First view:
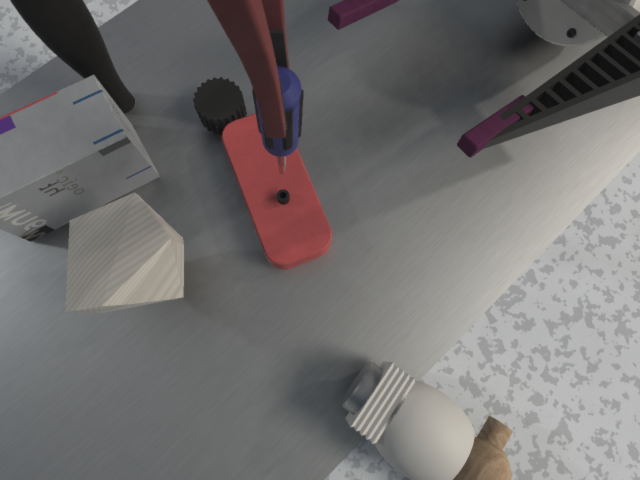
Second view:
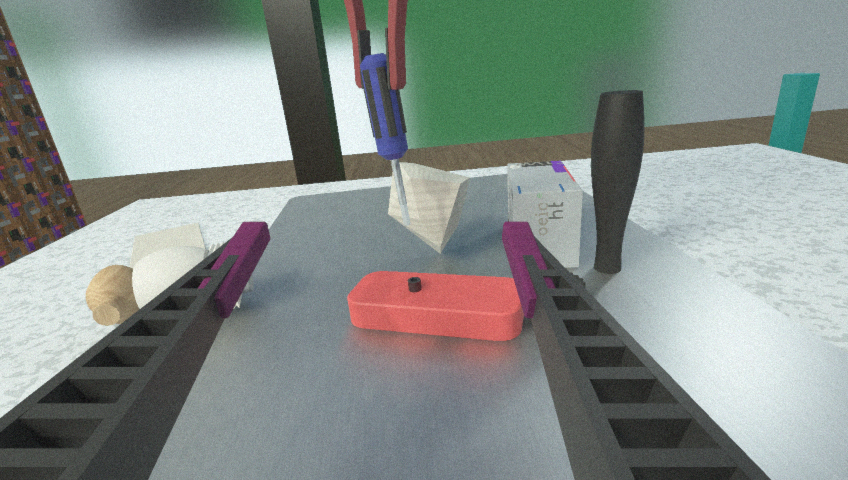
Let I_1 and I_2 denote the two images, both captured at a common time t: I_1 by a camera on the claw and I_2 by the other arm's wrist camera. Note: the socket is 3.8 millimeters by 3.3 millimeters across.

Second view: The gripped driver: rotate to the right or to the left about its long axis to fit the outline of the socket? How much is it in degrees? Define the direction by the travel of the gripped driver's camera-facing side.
Unclear from this view: probably between 20° left and 14° right. I'd look again from closer, or from another side.

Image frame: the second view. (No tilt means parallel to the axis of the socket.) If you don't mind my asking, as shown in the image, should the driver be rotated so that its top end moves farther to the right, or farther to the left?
Its top end should move 5° farther to the right.

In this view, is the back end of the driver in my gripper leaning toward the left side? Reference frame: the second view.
Yes

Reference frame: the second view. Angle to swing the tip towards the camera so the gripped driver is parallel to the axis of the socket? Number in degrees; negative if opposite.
-1

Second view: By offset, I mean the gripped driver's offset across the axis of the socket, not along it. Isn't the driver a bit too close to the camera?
Yes

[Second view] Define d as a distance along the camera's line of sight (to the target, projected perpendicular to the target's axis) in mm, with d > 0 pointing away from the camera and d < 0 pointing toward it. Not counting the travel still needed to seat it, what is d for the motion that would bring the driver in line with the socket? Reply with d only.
1

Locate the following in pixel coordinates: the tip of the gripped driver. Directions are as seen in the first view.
[282, 171]

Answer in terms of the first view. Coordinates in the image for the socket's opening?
[283, 195]

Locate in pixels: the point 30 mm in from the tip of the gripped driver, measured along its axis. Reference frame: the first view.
[280, 143]

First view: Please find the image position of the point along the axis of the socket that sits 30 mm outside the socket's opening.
[279, 171]

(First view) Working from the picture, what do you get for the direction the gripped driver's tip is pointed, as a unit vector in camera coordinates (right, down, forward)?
[-0.07, 0.17, 0.98]

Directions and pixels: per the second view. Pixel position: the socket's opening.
[414, 279]

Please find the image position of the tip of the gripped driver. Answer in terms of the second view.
[407, 224]

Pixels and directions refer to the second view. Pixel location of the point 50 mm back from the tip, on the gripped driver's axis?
[385, 113]

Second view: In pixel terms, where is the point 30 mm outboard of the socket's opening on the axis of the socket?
[408, 222]

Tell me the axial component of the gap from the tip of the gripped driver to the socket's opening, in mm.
29 mm

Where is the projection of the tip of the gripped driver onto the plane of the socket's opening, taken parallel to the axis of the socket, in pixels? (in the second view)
[413, 281]

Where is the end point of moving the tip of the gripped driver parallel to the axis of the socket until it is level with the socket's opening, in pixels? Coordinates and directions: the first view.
[285, 194]
